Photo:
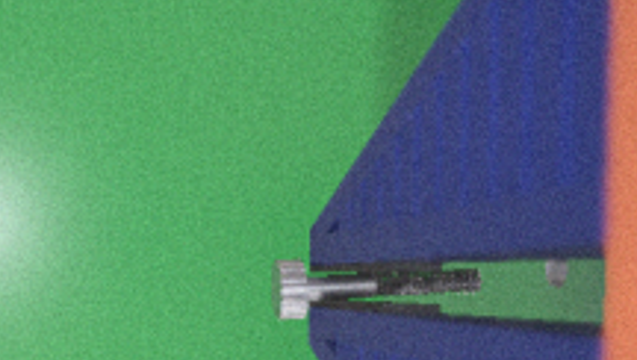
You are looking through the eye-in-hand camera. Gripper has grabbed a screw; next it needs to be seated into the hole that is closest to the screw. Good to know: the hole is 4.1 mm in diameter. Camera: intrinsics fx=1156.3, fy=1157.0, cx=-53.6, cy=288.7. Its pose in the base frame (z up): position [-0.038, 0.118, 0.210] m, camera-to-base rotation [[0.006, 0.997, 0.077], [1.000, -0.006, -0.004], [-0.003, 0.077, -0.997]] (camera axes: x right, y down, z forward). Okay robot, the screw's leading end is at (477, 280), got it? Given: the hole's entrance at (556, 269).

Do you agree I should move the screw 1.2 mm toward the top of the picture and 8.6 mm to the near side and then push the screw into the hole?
Not yet. Swing the screw's tail end 3° toward the top of the picture and 5° to the near side, pivoting on its tip. Then make that move, and guide it straight in.

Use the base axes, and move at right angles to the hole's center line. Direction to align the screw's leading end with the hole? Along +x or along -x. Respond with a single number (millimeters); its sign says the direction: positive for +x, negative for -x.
-1.7

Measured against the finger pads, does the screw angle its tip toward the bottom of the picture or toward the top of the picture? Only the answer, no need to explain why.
Up

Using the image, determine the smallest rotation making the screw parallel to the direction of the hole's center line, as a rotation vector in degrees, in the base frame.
[-5, 0, -3]

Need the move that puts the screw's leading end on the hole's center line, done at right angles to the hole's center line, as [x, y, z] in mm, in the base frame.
[-1.7, 0.0, 8.5]

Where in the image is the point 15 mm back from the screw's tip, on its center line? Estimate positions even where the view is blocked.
(345, 286)

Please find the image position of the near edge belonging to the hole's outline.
(566, 269)

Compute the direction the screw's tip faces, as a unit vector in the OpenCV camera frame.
[0.99, -0.05, -0.09]

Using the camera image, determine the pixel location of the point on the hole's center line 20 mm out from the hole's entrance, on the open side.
(373, 270)

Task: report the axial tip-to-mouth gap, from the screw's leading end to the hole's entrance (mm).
4.8

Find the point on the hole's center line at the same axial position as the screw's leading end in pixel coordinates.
(512, 269)

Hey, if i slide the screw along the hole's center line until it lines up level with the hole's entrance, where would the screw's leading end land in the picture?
(517, 280)
